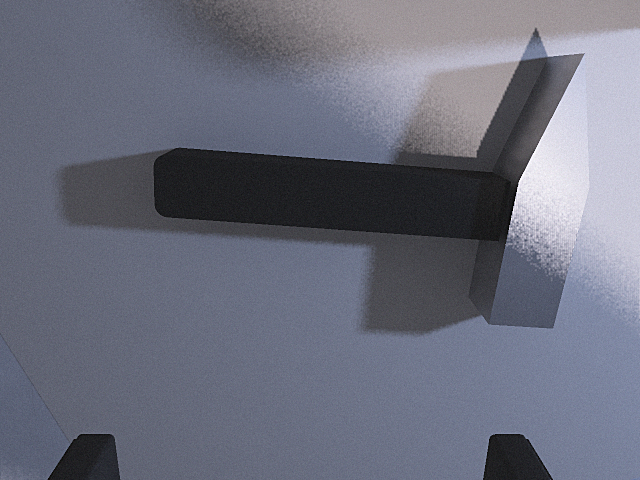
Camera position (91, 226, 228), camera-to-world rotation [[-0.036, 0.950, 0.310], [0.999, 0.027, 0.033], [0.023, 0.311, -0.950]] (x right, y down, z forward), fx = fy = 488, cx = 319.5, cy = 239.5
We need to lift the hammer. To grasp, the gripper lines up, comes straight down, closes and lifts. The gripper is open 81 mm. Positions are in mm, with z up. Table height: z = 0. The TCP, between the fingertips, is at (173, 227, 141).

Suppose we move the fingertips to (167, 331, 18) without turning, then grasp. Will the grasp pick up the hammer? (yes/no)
yes

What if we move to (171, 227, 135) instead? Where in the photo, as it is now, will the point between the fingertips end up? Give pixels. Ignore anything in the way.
(304, 441)

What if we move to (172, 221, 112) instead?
(281, 385)

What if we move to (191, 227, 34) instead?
(304, 318)
